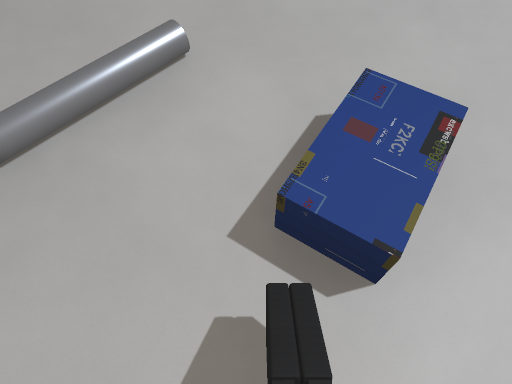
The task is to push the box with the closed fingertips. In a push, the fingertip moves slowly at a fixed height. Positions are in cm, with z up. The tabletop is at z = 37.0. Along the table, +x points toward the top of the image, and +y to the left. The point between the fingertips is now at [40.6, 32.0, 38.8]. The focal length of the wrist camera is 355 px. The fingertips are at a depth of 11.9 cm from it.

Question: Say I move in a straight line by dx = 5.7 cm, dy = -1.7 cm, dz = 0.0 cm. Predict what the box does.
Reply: It slides, and turns clockwise by about 20° (seen from above).

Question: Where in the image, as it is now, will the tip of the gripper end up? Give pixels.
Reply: [321, 169]

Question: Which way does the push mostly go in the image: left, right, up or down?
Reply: up

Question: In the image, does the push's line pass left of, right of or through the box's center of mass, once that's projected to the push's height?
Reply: Left of it

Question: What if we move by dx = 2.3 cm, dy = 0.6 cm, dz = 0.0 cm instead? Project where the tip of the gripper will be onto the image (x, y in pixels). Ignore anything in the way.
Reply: [267, 244]

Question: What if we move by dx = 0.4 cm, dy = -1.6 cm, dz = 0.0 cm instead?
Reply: [333, 297]
